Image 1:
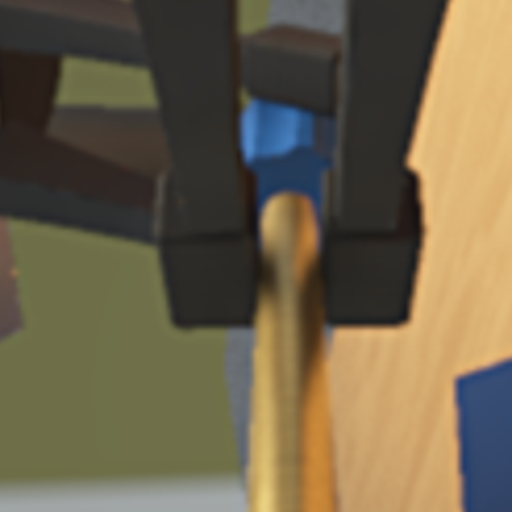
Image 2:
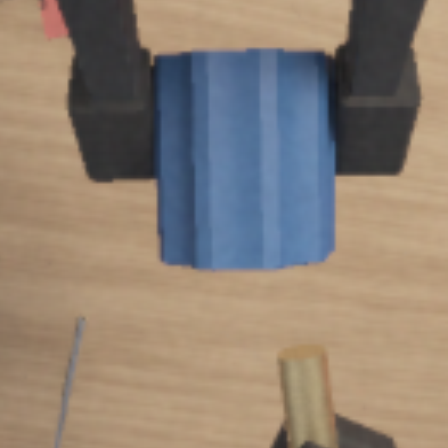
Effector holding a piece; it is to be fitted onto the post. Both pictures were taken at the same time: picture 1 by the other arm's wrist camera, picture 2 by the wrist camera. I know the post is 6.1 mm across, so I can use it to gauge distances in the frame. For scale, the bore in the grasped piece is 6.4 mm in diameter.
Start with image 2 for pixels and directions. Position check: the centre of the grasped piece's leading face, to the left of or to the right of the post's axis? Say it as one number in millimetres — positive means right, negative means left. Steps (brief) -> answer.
Leading end at (246, 255), post at (301, 352)
Gap along the axis ≈ 12.5 mm
Pushed straight on, it lands at (259, 355)
Its miss has a component of 42.0 px left
Scale that way ≈ 8.23 px/mm
Offset = 42.0 / 8.23 = 5.1 mm
Answer: -5.1

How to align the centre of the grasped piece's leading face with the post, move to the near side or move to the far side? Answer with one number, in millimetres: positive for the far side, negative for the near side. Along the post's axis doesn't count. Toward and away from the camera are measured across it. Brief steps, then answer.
Image 2: leading end at (246, 255), post at (301, 352)
Image 1: leading end at (296, 224), post at (290, 218)
Let g be the gap along the axis, d the offset away from image 2's camera, and s the offset to the right in image 2
s ≈ -5.1 mm
In image 2 it looks 12.1 mm out along the axis: 0.96 g + 0.29 d + 0.01 s = 12.1
In image 1 it looks 0.7 mm across the axis (right is positive): 1.0 d - 0.01 s = 0.7
Solving: g = 12.5 mm, d = 0.6 mm
Answer: -0.6

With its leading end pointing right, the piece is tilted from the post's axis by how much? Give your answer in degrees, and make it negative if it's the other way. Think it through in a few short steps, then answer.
Leading end at (246, 255)
20 mm back along its center line: (242, 85)
If it were straight, that would be at (224, 86)
The difference has a component of 18.0 px right
At about 8.57 px/mm, that's 18.0 / 8.57 = 2.1 mm
Its rear end leans asin(2.1 / 20) = 6° that way, so its leading end points left
Answer: -6

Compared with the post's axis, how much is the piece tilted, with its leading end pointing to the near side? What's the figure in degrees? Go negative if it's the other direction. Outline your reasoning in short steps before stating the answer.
If it were straight, the piece would be seen about 80° from end-on
It's seen about 80° from end-on
Its rear end leans 80 - 80 = 0°
Answer: 0

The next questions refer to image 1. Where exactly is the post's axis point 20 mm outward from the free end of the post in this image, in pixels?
(290, 168)

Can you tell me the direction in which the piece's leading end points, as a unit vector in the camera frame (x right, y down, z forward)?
[0.07, 0.57, -0.82]

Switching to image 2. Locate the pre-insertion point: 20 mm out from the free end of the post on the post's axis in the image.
(281, 187)

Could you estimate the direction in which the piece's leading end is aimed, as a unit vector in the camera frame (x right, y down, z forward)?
[0.01, 0.99, 0.14]

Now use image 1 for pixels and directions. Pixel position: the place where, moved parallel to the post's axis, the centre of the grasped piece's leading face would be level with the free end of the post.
(296, 260)

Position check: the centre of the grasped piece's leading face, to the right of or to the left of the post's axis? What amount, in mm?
0.7 mm right
